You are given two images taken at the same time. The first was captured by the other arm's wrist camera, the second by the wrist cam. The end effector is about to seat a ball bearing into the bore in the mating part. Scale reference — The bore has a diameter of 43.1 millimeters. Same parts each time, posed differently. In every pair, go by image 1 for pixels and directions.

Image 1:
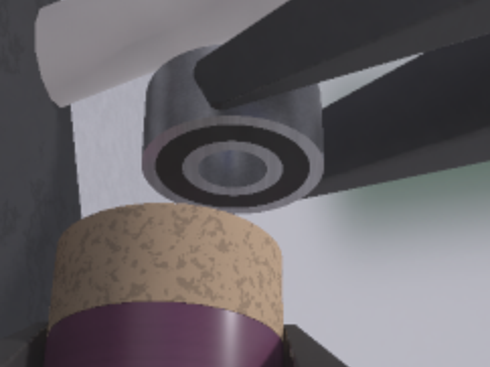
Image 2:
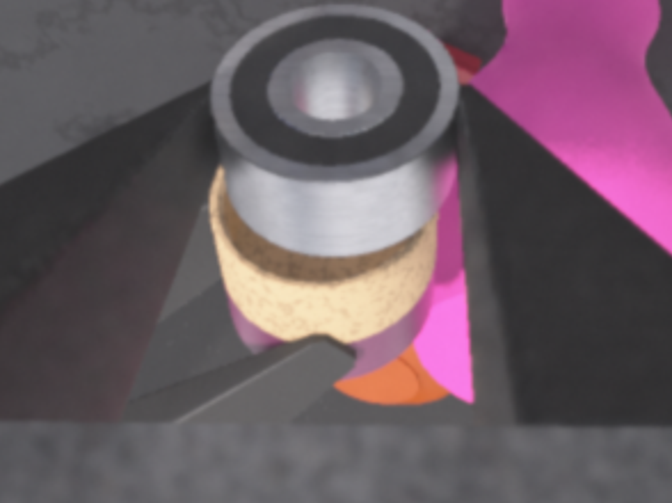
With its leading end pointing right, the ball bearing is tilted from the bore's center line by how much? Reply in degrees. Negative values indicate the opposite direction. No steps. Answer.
0

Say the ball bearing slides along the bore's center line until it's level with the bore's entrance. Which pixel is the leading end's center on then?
[231, 269]

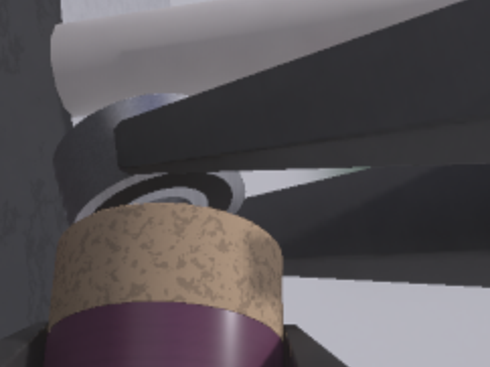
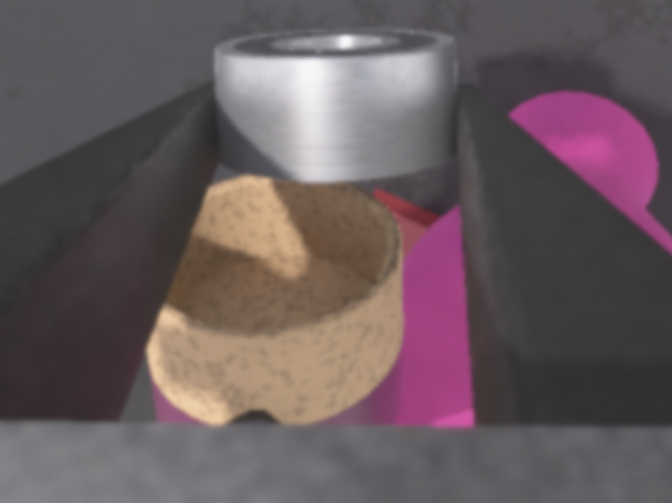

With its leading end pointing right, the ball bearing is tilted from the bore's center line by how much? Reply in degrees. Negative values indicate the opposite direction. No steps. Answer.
19

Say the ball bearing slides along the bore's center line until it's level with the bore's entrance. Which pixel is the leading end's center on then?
[156, 283]

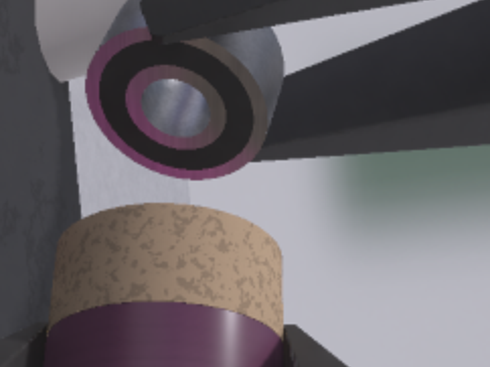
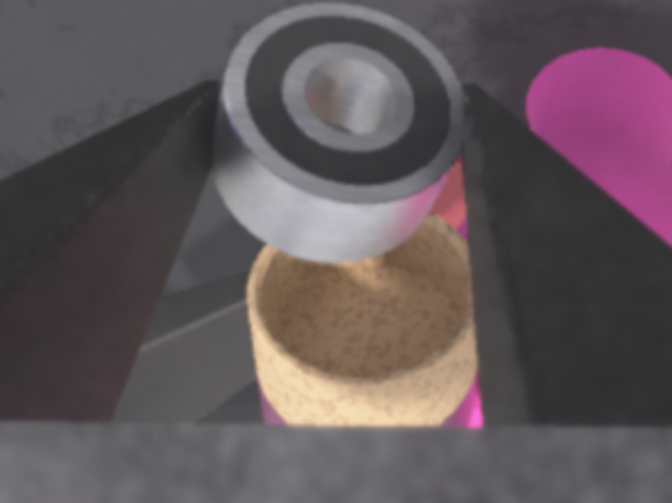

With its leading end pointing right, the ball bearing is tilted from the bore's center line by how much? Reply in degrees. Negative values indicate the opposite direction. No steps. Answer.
-14

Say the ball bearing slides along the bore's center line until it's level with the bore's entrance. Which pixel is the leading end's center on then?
[168, 244]

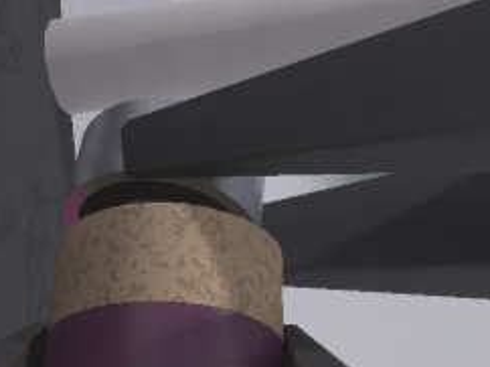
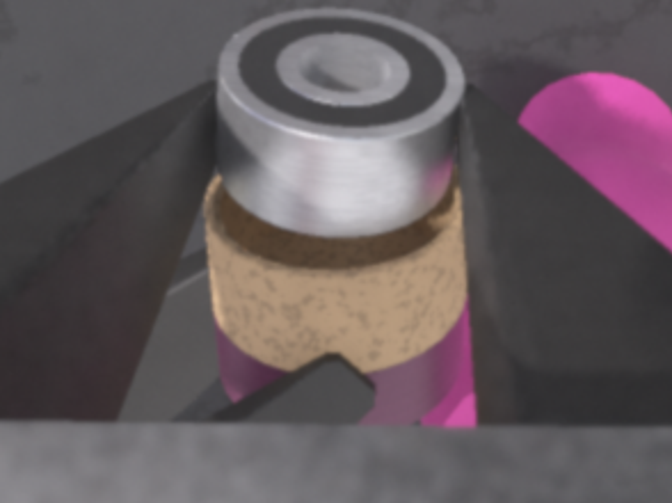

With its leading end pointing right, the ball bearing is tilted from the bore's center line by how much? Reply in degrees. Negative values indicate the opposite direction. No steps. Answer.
-6

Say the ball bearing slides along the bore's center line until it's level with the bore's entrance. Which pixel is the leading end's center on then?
[159, 256]

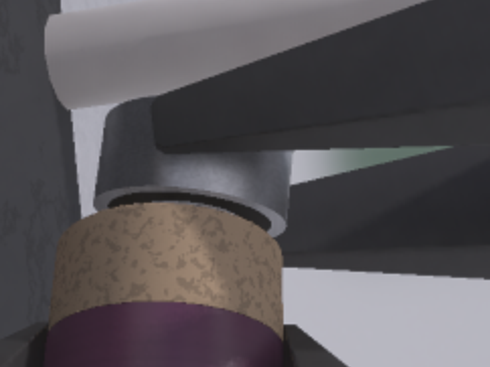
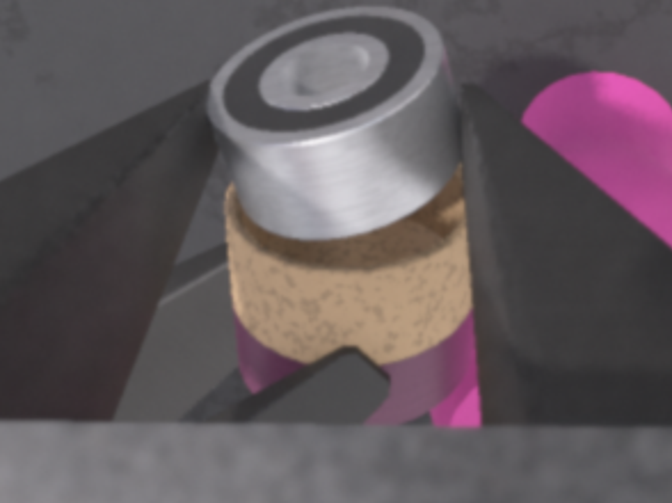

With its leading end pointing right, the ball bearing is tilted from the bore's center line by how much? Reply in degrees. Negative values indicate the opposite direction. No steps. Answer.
-4

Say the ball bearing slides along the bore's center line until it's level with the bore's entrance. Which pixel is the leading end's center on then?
[188, 258]

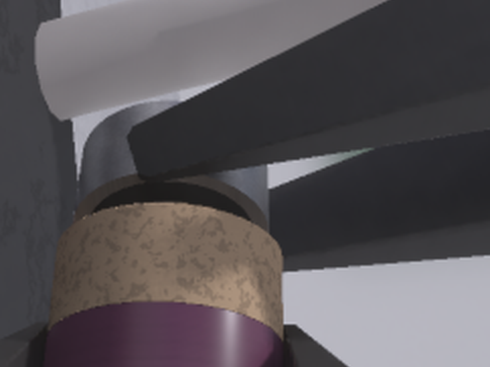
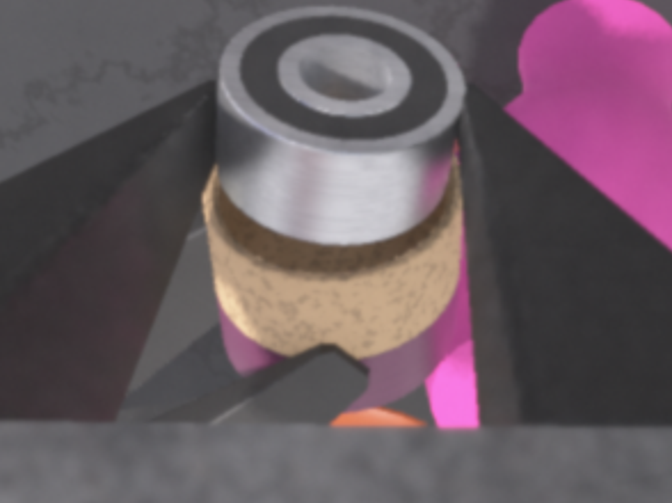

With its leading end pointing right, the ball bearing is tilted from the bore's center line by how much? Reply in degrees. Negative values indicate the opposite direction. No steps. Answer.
0

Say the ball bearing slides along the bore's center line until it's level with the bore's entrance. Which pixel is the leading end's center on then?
[170, 257]
